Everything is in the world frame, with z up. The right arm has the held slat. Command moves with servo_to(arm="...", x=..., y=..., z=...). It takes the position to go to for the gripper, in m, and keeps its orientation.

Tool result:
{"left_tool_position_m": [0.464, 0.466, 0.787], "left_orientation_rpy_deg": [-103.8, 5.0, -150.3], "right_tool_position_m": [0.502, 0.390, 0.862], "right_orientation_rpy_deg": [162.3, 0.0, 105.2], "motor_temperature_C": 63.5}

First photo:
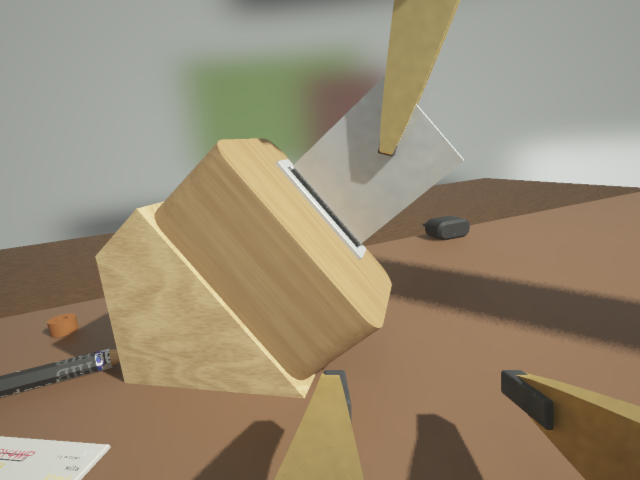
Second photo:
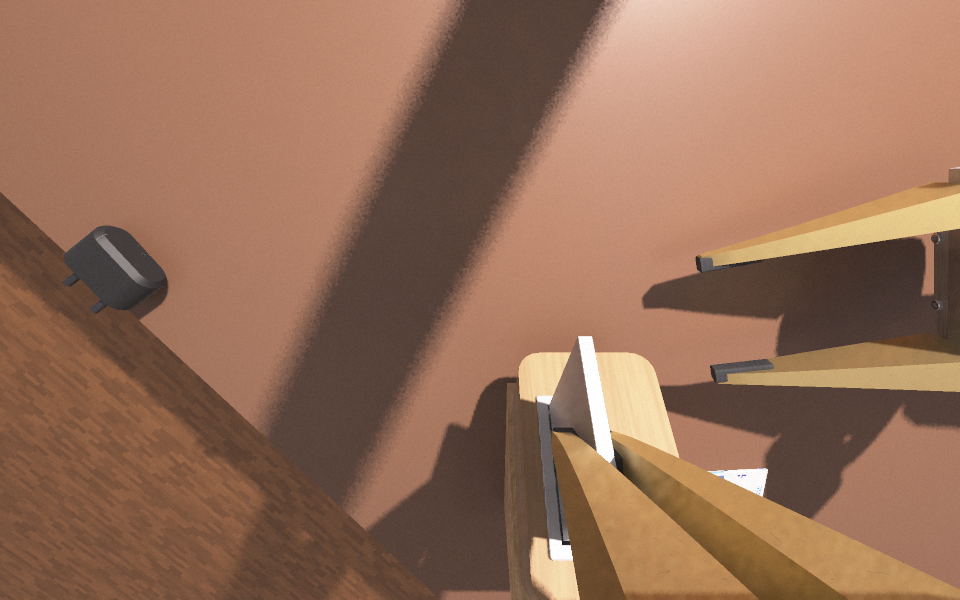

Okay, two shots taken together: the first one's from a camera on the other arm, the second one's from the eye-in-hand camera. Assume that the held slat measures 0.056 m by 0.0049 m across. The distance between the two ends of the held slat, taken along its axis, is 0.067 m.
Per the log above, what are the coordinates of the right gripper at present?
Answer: [0.502, 0.390, 0.862]
